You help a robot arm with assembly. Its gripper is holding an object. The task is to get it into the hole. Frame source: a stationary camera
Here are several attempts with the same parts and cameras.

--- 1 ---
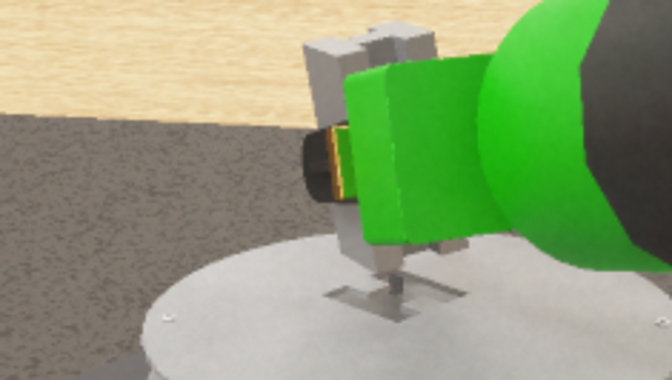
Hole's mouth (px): (395, 294)
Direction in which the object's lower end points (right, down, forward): [0.18, 0.92, 0.35]

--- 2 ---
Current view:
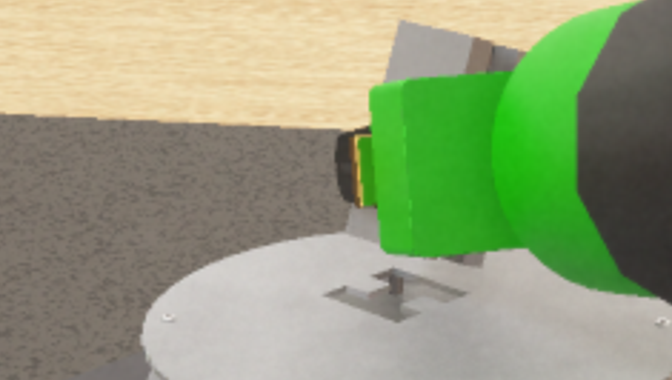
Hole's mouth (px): (395, 294)
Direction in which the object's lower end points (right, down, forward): [-0.25, 0.96, 0.15]

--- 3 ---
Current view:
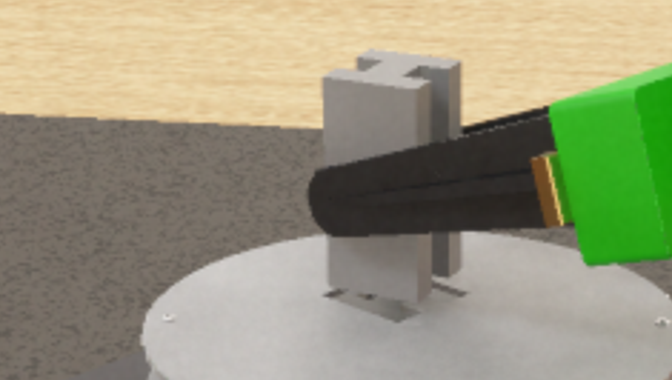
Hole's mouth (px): (395, 294)
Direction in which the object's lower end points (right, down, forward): [0.03, 0.90, 0.44]

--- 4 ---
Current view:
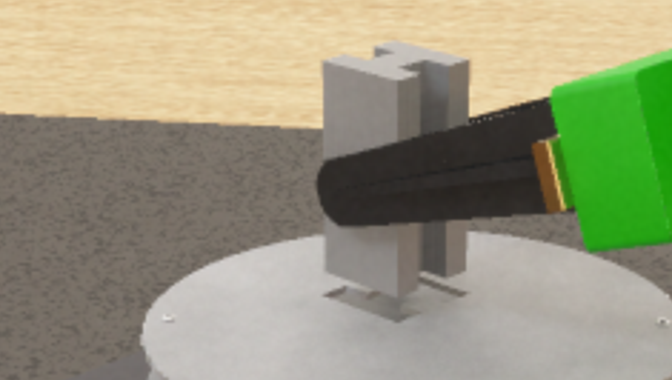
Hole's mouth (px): (395, 294)
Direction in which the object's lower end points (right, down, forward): [0.01, 0.91, 0.42]
